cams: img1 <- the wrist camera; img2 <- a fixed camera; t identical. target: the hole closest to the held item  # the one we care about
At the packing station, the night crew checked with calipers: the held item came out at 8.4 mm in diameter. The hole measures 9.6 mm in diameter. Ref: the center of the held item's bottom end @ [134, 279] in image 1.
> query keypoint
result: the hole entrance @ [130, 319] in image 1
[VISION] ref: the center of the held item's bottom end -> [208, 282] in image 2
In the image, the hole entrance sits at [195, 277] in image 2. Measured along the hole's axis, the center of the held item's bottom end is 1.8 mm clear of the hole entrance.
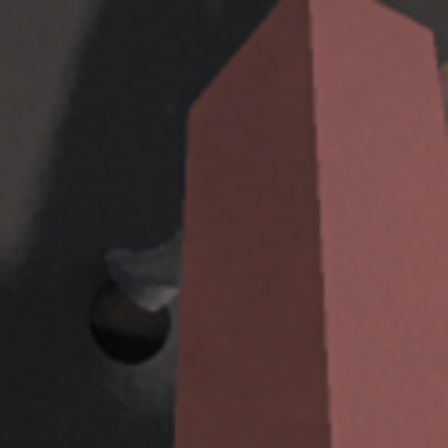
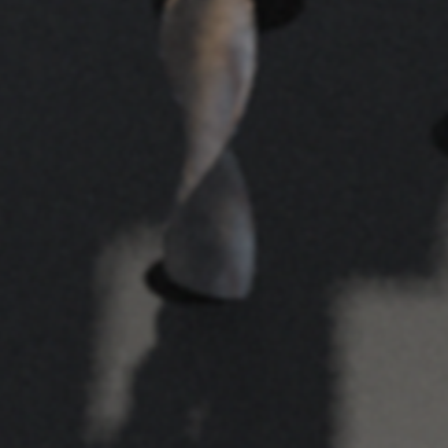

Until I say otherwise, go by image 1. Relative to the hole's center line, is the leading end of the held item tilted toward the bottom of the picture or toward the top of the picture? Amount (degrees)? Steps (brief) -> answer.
Leading end at [134, 279]
10 mm back along its center line: [177, 258]
If it were straight, that would be at [177, 258]
The difference has a component of 0.0 px toward the bottom of the picture
At about 9.79 px/mm, that's 0.0 / 9.79 = 0.0 mm
Its tail end leans asin(0.0 / 10) = 0° that way
Answer: 0°

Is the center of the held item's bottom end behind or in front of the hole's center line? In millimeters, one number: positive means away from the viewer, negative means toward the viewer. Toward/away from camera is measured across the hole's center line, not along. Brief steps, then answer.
Image 1: leading end at [134, 279], hole at [130, 319]
Image 2: leading end at [208, 282], hole at [195, 277]
Let g be the gap along the axis, d the offset away from image 1's camera, and s the offset downward in image 1
s ≈ -3.7 mm
In image 1 it looks 2.0 mm out along the axis: 0.47 g + 0.88 d + 0.02 s = 2.0
In image 2 it looks -0.4 mm out along the axis: 0.85 g - 0.32 d + 0.41 s = -0.4
Solving: g = 1.8 mm, d = 1.4 mm
Answer: 1.4
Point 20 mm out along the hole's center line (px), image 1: [220, 278]
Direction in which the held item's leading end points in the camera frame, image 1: [-0.57, 0.35, 0.74]
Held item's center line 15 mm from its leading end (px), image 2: [207, 138]
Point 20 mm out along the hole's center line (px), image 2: [194, 86]
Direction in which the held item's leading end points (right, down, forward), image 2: [-0.04, 0.89, 0.45]
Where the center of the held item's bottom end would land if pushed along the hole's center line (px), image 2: [208, 298]
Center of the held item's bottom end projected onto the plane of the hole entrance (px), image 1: [126, 283]

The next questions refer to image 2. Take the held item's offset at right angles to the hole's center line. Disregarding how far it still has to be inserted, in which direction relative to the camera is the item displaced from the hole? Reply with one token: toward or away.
toward
